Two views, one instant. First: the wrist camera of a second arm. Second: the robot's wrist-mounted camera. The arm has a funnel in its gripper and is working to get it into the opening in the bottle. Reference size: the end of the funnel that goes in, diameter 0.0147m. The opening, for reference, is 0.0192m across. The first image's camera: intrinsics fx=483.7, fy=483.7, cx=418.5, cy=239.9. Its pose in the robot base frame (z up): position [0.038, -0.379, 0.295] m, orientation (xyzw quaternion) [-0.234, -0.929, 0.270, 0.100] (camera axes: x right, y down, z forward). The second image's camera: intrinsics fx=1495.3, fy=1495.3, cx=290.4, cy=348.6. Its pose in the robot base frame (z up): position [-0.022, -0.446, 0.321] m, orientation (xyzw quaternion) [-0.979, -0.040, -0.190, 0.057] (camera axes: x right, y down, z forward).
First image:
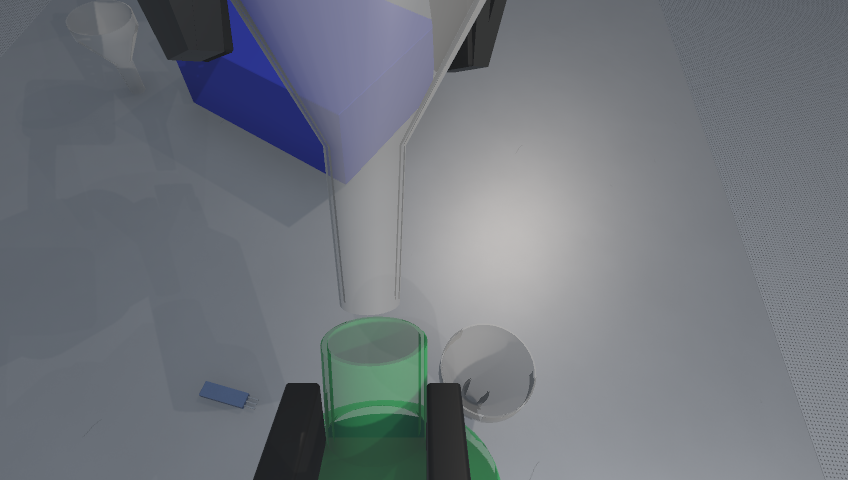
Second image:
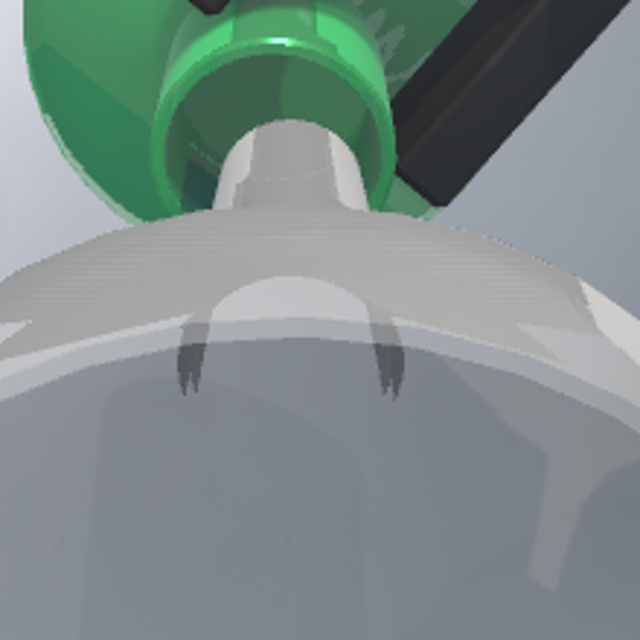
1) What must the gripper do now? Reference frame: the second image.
It's lined up and straight, so guide it straight in.
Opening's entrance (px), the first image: (374, 338)
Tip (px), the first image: (369, 302)
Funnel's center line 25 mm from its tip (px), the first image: (365, 175)
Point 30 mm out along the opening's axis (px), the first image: (370, 194)
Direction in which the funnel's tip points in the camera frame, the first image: [0.00, 0.96, 0.29]
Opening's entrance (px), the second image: (272, 159)
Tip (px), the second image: (290, 187)
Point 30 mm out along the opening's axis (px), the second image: (268, 315)
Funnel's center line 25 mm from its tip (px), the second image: (290, 328)
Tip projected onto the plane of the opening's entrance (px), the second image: (290, 148)
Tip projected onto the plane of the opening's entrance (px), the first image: (371, 343)
